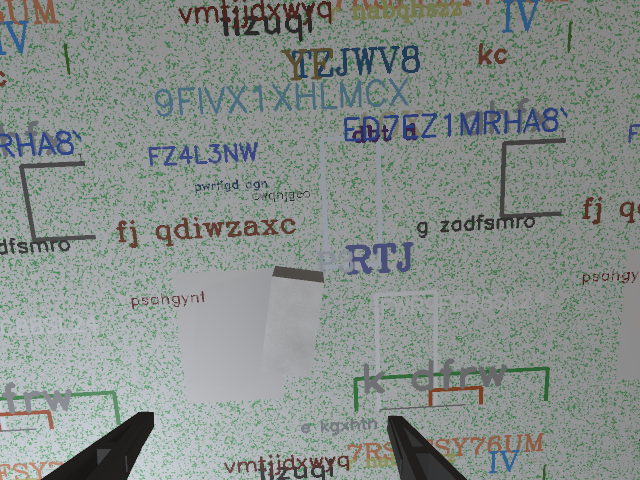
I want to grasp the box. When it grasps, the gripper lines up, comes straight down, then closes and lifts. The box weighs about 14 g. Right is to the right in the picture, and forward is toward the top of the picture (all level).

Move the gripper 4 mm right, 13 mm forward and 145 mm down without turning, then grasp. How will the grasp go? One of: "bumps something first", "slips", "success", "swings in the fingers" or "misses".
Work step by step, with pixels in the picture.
Open fingertips: [237, 269] and [355, 272]
Their height above the table: 11 mm
Way in: clear.
The fingers overlap it by 15 mm from their tips.
Width at the pads: 31 mm
Once gripped, the pads press on it about 10° from head-on.
Weight: about 14 g
Center of mass: [292, 320], 32 mm horizontally from the middle of where it's gripped
The pads can hold that.
Answer: success

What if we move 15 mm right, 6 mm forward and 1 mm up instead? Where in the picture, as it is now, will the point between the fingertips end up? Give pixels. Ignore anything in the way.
[315, 404]

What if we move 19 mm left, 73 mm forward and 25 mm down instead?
[218, 193]

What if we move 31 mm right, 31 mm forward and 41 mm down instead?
[353, 293]

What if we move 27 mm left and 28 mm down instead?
[208, 378]

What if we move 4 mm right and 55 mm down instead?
[291, 348]

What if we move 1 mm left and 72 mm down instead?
[282, 333]

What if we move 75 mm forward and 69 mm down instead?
[281, 180]
